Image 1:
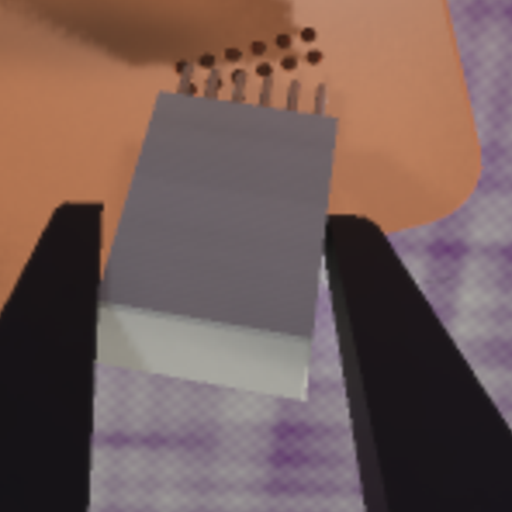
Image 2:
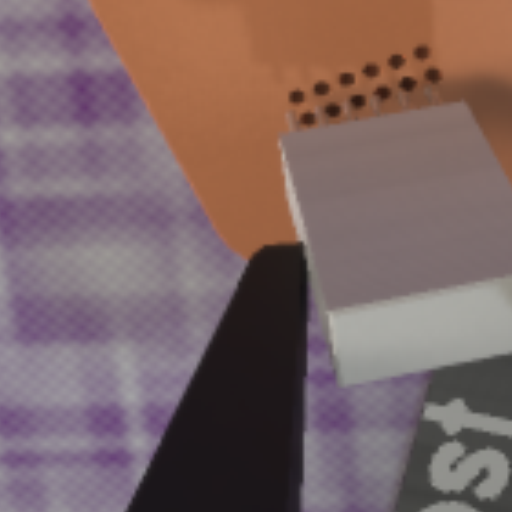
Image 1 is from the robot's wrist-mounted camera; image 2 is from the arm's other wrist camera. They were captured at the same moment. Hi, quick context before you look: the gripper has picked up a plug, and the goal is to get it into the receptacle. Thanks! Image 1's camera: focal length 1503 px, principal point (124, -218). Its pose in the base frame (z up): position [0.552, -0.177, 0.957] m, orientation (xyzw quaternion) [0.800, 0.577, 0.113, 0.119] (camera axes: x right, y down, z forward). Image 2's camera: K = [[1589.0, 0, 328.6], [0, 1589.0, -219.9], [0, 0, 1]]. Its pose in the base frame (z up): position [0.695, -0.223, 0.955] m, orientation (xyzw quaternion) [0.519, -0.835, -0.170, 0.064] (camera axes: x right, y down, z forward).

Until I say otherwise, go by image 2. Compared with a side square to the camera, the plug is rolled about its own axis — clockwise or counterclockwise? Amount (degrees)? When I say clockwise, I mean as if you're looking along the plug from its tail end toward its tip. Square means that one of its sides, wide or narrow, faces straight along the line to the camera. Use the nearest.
Clockwise, 14°
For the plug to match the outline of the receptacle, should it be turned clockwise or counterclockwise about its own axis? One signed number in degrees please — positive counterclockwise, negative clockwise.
18
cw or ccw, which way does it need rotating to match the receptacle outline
ccw
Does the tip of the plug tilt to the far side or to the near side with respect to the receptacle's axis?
Far side
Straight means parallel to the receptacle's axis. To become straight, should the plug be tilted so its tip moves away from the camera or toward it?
It should be tilted so its tip moves toward the camera.
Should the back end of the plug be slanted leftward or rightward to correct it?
It should be slanted leftward.
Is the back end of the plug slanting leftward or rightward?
It slants rightward.
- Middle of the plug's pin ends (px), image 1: (254, 89)
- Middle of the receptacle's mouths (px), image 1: (247, 62)
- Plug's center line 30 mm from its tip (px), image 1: (207, 314)
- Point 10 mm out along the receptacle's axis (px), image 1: (261, 117)
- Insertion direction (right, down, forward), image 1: [-0.04, -0.32, 0.95]
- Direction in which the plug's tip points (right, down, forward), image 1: [0.20, -0.39, 0.90]
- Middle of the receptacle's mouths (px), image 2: (365, 87)
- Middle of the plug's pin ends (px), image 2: (362, 115)
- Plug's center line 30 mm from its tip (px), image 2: (435, 297)
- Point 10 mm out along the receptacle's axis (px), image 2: (359, 148)
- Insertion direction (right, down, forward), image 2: [0.07, -0.35, 0.93]
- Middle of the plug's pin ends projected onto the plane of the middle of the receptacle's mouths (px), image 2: (365, 86)
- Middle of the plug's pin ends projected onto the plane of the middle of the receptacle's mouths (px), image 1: (247, 63)
